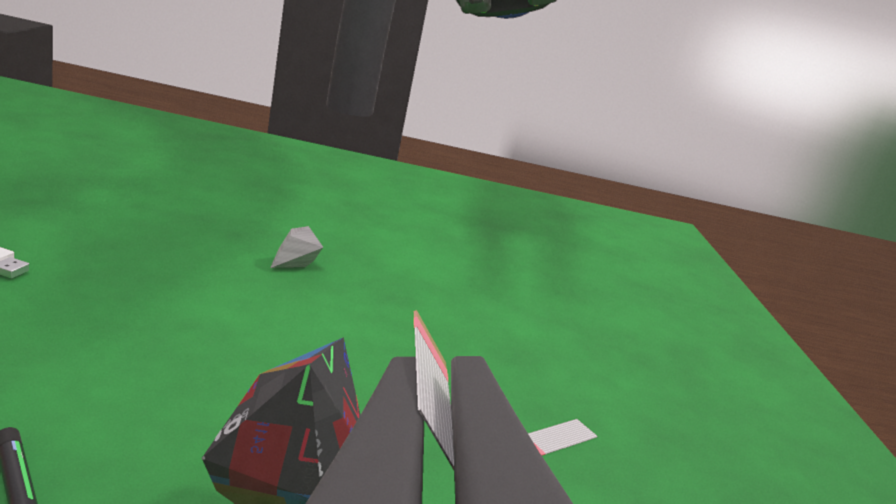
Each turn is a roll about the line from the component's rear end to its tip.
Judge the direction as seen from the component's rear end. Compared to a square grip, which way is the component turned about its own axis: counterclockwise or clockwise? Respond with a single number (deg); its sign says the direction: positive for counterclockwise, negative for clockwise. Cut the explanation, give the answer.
26.6
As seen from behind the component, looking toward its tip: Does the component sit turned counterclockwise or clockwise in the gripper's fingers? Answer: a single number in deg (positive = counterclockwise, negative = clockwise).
26.6
